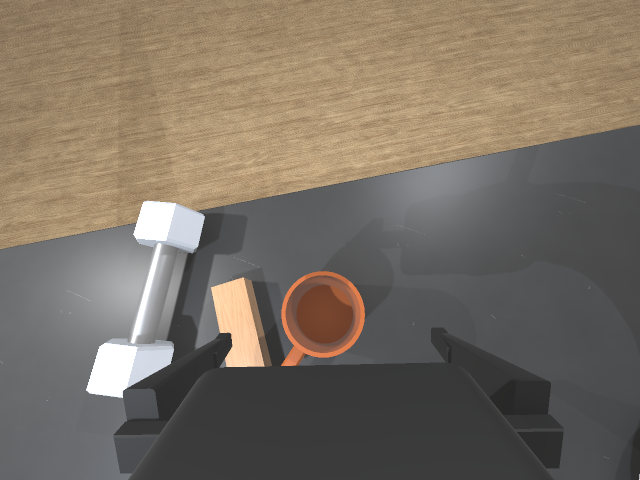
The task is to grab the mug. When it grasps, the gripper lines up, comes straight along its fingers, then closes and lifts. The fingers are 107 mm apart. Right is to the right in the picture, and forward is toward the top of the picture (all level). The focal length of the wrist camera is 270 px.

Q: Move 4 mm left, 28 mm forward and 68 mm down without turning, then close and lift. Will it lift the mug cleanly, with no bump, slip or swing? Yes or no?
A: No

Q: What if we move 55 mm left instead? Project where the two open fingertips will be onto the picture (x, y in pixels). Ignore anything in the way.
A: (133, 339) and (327, 334)

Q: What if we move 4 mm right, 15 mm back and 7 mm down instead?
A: (241, 367) and (437, 363)

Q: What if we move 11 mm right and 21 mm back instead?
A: (250, 382) and (457, 377)

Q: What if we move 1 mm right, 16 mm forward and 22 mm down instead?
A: (247, 309) and (416, 305)
